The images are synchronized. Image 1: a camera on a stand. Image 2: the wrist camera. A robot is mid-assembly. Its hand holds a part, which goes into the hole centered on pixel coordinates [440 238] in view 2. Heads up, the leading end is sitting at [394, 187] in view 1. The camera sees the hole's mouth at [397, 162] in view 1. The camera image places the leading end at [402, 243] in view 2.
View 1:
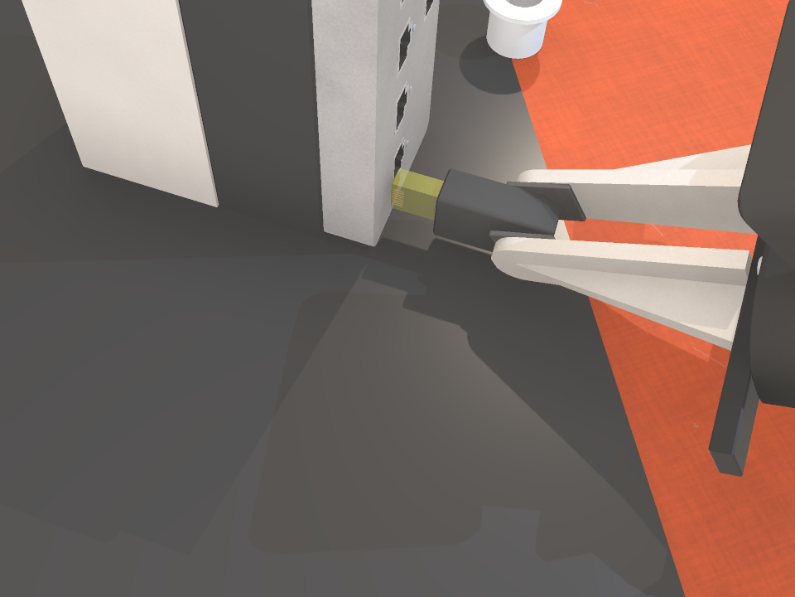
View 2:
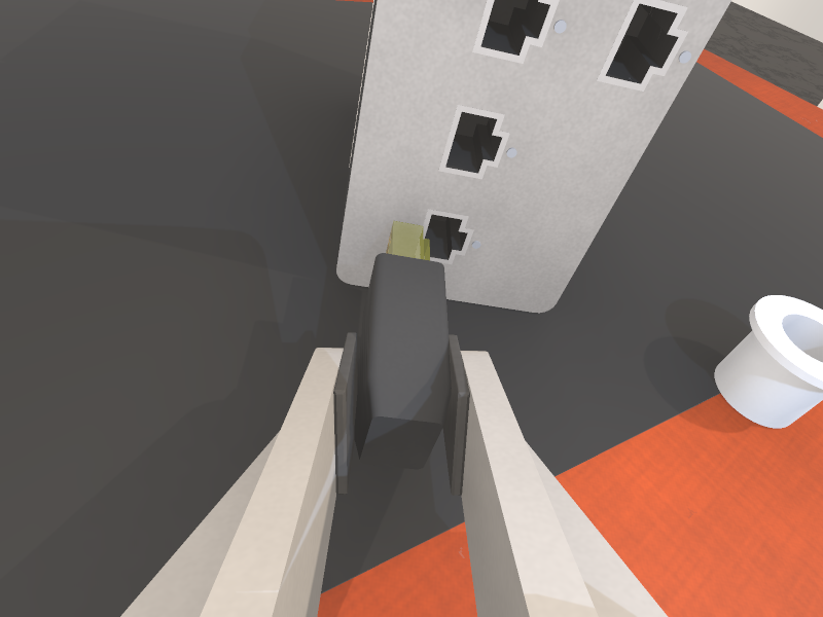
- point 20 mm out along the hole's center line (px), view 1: [459, 180]
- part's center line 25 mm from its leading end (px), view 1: [472, 210]
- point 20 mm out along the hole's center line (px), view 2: [444, 300]
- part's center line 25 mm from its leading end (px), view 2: [401, 325]
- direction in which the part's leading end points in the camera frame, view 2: [-0.01, -0.72, 0.69]
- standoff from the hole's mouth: 1.9 mm
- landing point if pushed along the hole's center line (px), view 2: [403, 237]
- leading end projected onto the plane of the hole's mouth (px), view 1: [388, 186]

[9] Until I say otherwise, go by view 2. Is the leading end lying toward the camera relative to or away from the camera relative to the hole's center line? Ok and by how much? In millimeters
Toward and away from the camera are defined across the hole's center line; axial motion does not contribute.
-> toward, 0.3 mm

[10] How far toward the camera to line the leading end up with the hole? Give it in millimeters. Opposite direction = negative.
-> -0.3
